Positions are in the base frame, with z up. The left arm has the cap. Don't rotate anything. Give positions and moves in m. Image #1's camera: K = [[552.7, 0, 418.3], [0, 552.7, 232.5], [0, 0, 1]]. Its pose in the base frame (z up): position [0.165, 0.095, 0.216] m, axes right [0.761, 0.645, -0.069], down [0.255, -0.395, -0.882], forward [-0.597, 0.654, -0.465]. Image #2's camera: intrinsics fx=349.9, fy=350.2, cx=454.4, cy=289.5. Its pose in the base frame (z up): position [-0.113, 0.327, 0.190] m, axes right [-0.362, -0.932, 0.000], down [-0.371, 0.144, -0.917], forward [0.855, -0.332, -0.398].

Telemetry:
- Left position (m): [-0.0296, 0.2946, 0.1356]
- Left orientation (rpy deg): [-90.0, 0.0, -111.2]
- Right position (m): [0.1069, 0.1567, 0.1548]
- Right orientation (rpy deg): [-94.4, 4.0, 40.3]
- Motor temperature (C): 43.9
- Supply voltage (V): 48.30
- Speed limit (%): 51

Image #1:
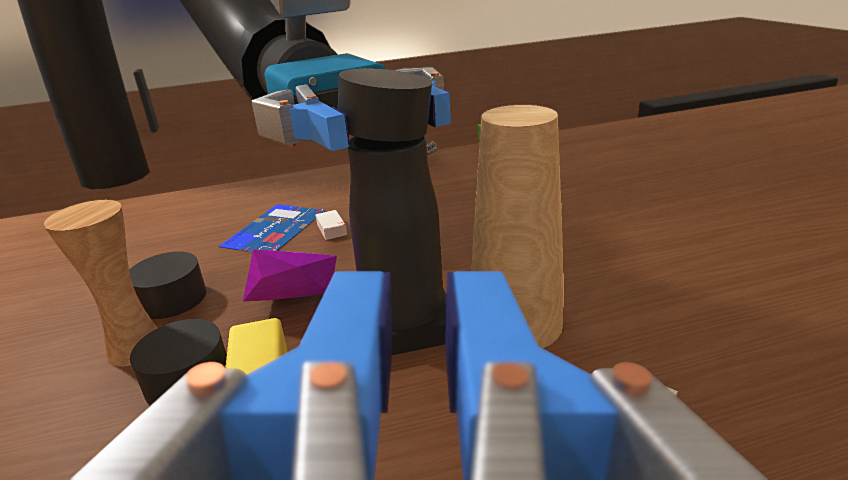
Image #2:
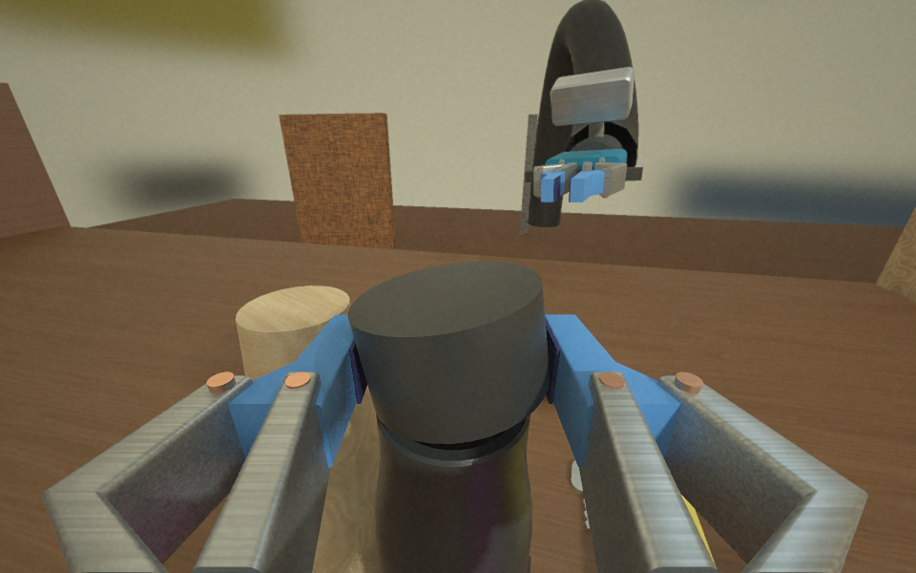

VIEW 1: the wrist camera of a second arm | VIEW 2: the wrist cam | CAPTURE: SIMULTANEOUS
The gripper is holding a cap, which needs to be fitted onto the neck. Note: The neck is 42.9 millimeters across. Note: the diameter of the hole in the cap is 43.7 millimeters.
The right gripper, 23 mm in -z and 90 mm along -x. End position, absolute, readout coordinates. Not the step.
[0.0169, 0.1567, 0.1318]
